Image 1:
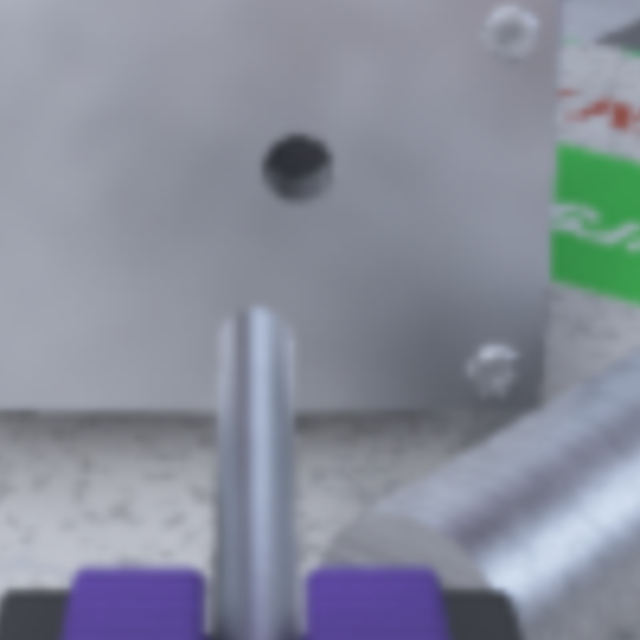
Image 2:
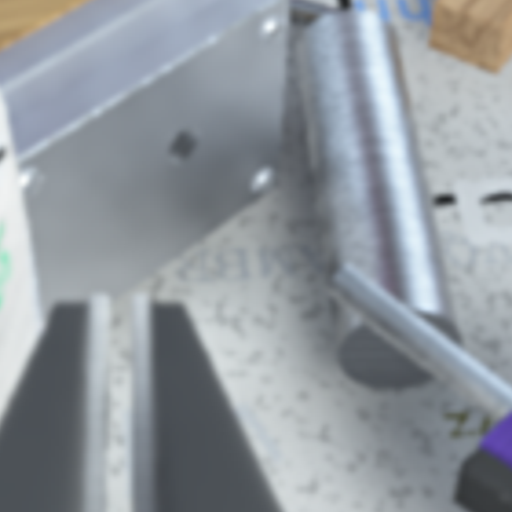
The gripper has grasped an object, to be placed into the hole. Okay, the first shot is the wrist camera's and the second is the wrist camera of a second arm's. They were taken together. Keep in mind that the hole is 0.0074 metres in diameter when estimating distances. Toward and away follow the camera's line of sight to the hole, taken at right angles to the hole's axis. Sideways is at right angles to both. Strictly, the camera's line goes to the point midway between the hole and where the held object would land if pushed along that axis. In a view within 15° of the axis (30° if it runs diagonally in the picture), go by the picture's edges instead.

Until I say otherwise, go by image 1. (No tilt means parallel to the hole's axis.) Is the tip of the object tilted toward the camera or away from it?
toward
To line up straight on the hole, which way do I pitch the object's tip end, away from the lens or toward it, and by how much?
Away from the lens, 6°
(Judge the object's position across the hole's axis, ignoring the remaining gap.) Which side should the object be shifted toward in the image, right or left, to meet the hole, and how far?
Right, 4 mm
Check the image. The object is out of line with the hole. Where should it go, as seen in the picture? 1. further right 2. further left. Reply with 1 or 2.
1
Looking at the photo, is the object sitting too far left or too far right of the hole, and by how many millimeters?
Too far left, 4 mm
